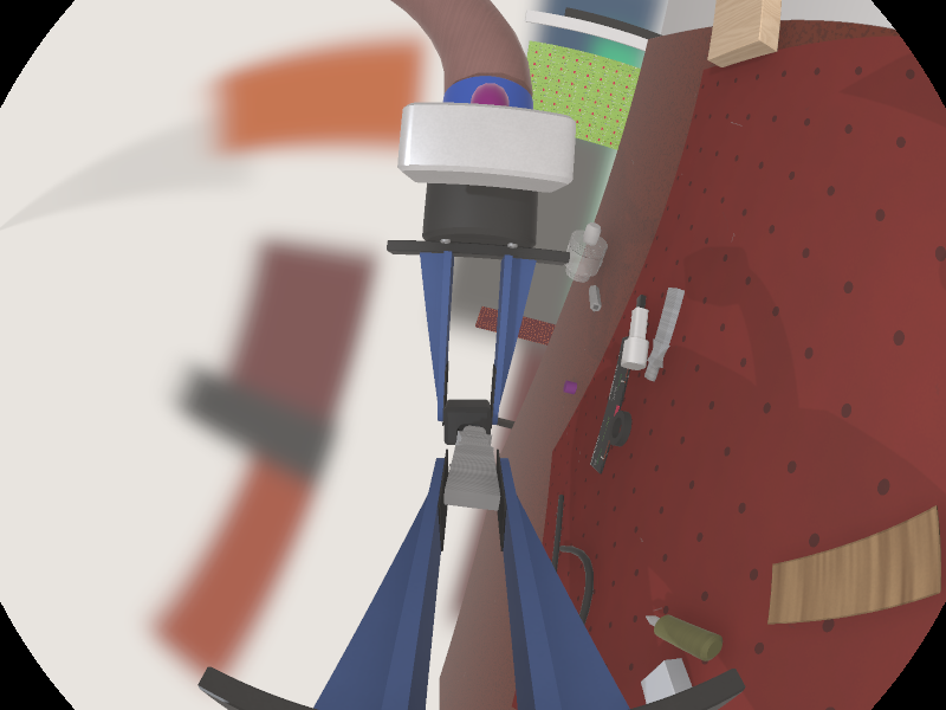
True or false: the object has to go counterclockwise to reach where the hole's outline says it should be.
True.
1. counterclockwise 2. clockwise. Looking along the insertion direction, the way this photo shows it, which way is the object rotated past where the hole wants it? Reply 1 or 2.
2
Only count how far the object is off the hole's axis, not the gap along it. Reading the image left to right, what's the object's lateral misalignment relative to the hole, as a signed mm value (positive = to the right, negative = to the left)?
+2 mm
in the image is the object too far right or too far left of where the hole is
too far right
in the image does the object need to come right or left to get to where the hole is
left
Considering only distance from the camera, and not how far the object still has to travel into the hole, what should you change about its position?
Move it farther from the camera
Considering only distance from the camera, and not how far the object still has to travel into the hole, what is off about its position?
It is too close to the camera
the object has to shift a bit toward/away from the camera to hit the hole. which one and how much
away, 1 mm
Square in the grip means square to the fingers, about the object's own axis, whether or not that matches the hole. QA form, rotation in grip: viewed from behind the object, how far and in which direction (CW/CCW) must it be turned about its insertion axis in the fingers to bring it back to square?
7° CCW
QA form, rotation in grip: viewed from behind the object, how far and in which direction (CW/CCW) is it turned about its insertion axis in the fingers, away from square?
7° CW
